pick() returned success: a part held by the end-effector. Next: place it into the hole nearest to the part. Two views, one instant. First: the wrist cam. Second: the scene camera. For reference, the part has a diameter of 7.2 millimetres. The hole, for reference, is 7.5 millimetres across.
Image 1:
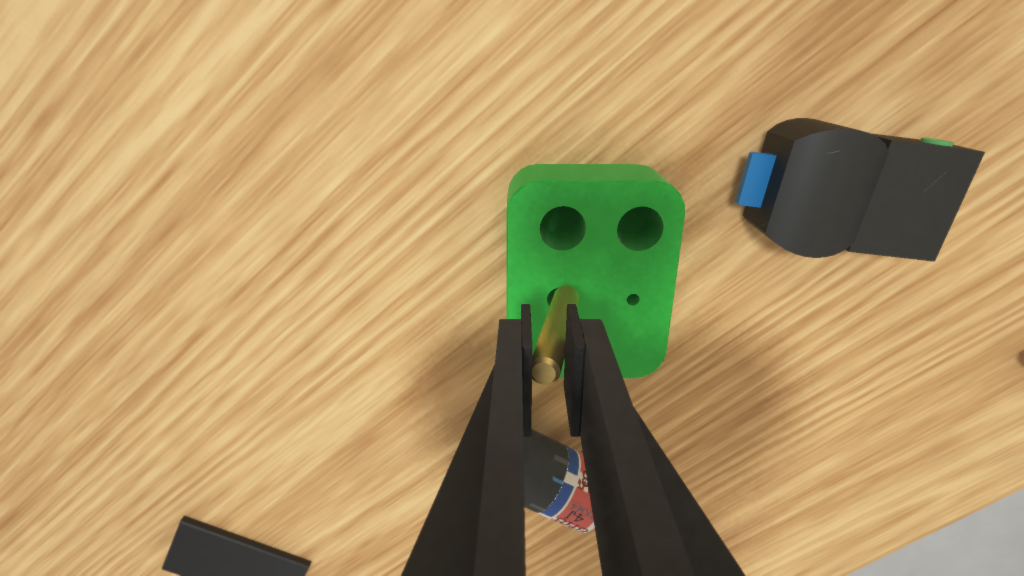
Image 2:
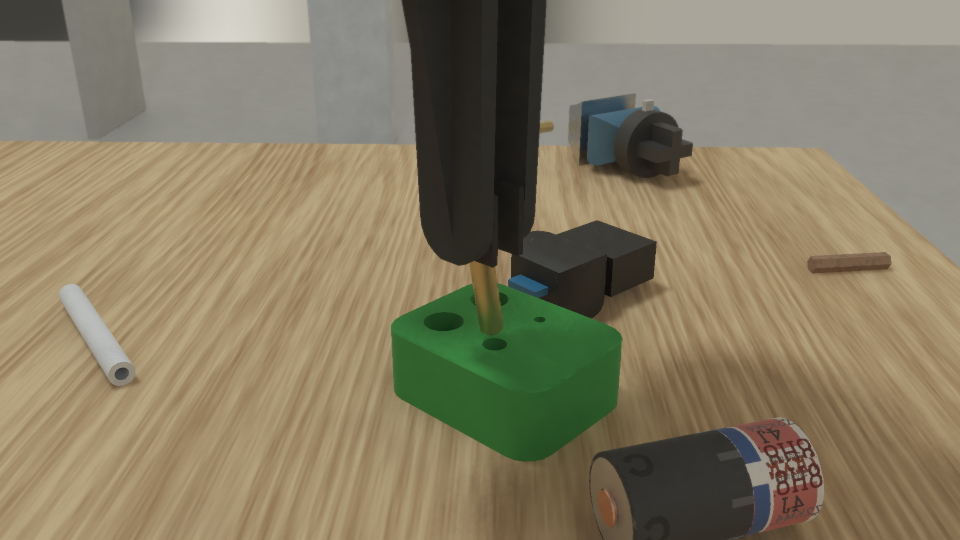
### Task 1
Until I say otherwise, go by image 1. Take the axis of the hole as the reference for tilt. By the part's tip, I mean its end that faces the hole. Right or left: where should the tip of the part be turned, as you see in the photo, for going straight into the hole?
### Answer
left
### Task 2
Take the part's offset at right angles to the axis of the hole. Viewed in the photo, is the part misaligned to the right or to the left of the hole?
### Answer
Right
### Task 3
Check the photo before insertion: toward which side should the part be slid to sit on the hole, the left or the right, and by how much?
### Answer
The left, 2 mm
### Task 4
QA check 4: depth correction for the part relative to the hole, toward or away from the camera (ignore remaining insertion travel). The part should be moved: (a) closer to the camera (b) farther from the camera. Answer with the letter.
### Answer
b
